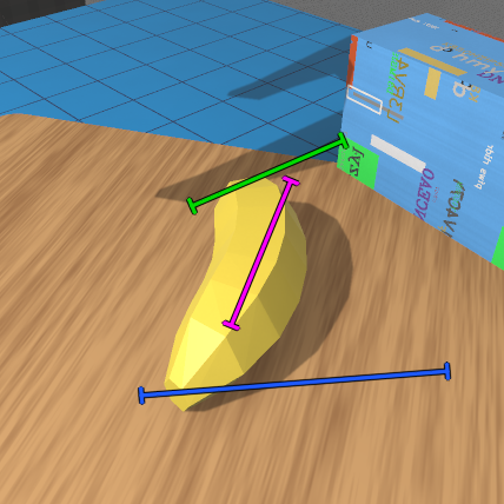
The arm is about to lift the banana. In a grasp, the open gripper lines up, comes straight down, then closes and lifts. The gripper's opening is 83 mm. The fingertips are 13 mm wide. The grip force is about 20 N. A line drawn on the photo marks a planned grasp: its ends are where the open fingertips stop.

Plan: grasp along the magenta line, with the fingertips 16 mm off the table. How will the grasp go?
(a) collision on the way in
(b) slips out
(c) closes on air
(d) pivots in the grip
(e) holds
a
